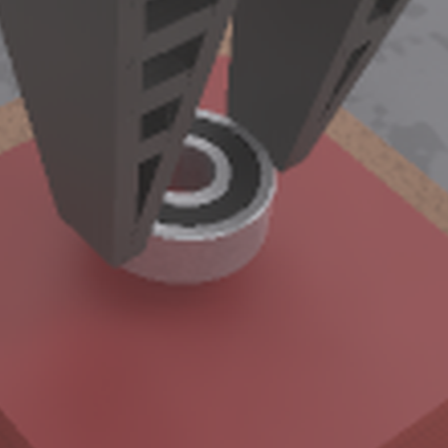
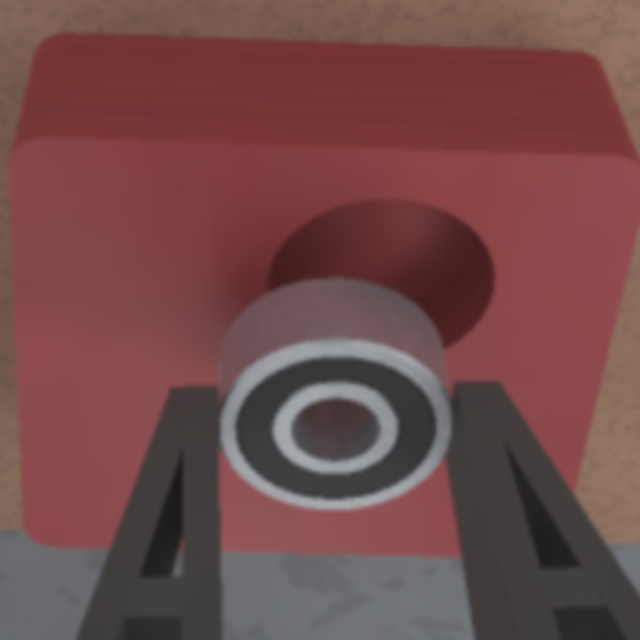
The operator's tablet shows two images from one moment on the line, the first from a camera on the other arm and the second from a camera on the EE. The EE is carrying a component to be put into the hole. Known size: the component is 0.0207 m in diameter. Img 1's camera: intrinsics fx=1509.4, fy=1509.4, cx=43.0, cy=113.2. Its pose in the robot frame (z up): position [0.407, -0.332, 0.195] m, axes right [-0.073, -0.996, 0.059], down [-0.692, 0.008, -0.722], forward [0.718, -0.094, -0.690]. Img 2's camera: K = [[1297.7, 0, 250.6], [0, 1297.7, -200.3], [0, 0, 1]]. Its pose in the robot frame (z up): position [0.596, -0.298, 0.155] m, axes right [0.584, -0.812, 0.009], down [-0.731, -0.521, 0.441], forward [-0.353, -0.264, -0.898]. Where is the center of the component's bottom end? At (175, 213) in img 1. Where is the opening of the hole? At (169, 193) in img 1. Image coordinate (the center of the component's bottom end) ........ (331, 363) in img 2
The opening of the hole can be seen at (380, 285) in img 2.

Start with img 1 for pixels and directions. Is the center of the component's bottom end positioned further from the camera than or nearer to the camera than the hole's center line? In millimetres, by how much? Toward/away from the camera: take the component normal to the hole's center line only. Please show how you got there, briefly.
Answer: Img 1: leading end at (175, 213), hole at (169, 193)
Img 2: leading end at (331, 363), hole at (380, 285)
Let g be the gap along the axis, d the offset away from img 1's camera, and s the offset to the right in img 1
s ≈ 1.0 mm
In img 1 it looks -2.1 mm out along the axis: 0.69 g + 0.72 d = -2.1
In img 2 it looks 6.2 mm out along the axis: 0.73 g - 0.36 d + 0.58 s = 6.2
Solving: g = 4.3 mm, d = -7.0 mm
Answer: 7.0 mm nearer
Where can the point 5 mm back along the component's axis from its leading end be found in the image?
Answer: (179, 182)
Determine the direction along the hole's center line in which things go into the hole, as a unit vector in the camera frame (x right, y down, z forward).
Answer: [-0.06, 0.72, 0.69]
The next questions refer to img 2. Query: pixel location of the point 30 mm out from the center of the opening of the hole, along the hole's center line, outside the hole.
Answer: (421, 607)
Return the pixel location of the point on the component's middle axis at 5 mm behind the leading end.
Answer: (334, 409)
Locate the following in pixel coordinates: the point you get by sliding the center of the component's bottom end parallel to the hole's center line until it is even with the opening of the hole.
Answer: (328, 326)
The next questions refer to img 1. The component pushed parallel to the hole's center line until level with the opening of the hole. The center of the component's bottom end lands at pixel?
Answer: (170, 238)
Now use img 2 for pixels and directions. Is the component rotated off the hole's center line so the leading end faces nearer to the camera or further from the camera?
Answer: further
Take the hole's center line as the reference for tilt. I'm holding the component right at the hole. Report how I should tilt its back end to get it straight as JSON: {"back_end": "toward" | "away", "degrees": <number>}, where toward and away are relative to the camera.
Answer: {"back_end": "away", "degrees": 2}
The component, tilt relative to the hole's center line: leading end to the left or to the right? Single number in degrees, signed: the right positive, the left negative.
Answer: 1
